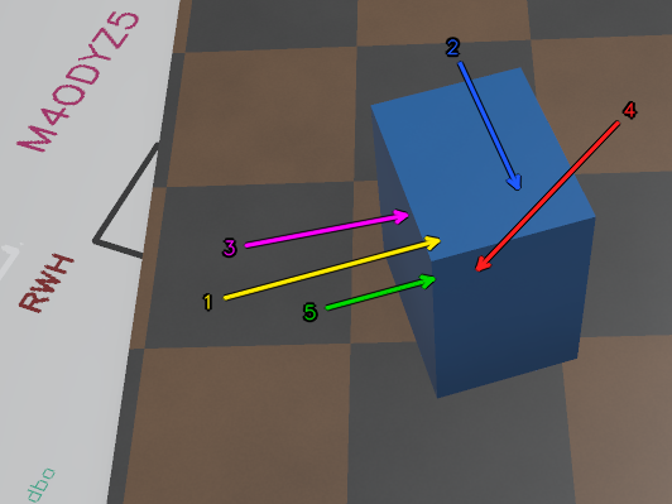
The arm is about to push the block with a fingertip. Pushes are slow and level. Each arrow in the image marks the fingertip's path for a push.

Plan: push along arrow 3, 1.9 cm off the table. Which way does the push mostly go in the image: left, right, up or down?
right

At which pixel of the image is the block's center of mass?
[477, 236]

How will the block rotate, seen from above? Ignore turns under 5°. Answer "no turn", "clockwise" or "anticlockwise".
clockwise
